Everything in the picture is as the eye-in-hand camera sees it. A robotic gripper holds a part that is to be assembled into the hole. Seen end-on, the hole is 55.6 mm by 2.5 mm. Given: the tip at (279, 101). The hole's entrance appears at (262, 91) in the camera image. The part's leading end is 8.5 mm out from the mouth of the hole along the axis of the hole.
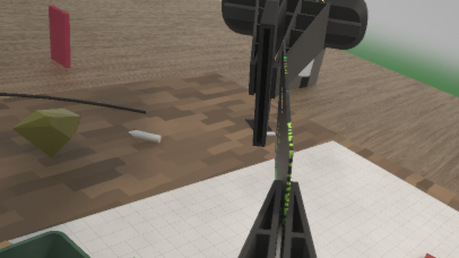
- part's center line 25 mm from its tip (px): (280, 129)
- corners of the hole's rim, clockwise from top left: (264, 28), (270, 29), (261, 143), (256, 142)
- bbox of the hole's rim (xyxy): [256, 28, 270, 143]
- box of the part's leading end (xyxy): [274, 42, 284, 151]
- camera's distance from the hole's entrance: 19.8 cm
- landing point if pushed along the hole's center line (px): (280, 93)

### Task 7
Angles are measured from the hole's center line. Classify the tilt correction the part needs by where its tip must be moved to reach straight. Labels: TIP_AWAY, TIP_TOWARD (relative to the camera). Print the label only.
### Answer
TIP_TOWARD

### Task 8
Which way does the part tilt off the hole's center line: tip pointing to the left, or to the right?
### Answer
left

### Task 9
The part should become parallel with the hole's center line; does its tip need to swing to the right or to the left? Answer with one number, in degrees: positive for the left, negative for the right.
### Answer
-3

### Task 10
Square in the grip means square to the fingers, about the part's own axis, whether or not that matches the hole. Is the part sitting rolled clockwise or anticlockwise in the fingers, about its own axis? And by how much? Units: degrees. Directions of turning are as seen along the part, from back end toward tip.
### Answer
0 degrees

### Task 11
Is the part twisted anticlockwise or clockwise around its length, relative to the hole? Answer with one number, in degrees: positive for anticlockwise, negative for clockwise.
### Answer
1
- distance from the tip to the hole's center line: 8.0 mm
